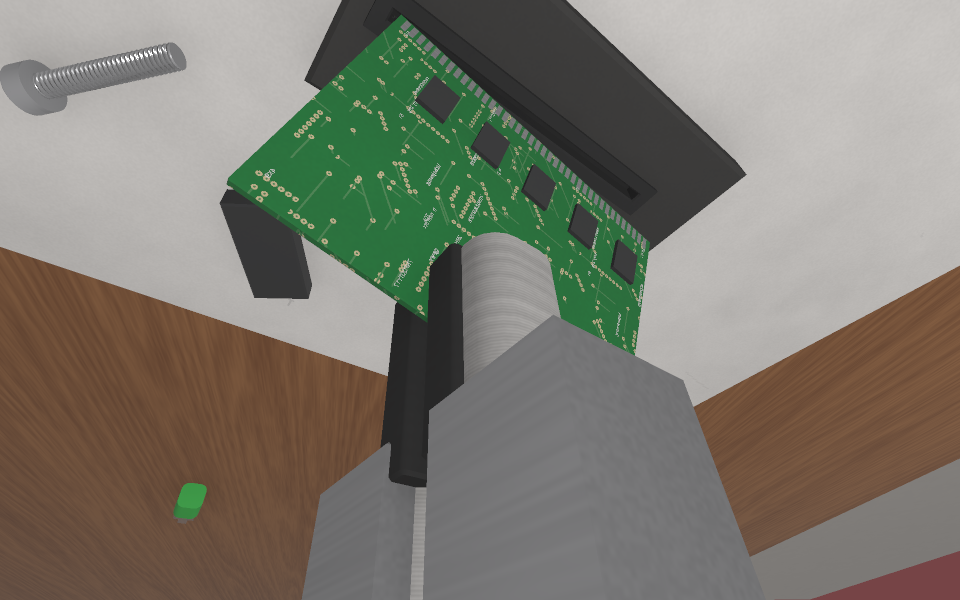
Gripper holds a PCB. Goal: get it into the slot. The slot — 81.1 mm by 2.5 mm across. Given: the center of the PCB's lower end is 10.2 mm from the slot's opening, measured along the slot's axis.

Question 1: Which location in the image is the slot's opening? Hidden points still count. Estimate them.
(532, 121)

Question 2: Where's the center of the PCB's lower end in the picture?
(537, 142)

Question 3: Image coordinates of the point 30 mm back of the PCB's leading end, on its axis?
(502, 222)

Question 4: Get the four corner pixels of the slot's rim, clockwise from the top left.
(397, 13), (636, 193), (630, 199), (391, 23)

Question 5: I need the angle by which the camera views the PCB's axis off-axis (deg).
33°

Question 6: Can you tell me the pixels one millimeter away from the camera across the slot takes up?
3.7

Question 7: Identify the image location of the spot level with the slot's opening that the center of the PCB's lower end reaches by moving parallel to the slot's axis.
(531, 122)

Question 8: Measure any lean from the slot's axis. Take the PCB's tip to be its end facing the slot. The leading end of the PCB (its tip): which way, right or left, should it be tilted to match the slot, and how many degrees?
Left, 21°

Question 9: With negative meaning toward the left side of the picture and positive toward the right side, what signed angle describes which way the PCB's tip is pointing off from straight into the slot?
+21°

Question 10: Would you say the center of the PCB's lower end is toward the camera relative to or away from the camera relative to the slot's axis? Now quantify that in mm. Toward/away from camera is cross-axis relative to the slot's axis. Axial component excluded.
Away, 0.2 mm

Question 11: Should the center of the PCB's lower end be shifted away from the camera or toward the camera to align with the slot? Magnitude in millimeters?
Toward, 0.2 mm
